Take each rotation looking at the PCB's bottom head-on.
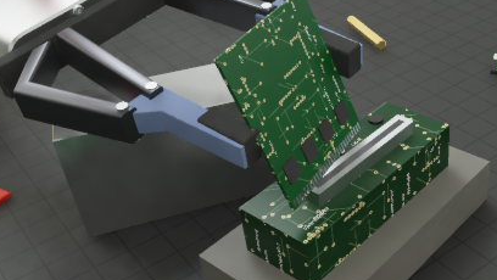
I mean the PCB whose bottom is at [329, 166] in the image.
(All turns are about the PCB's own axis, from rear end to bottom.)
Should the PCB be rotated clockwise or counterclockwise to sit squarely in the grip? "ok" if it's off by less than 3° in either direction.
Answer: Counterclockwise
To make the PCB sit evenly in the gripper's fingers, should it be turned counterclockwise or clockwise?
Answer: Counterclockwise
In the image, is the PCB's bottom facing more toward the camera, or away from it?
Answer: Away
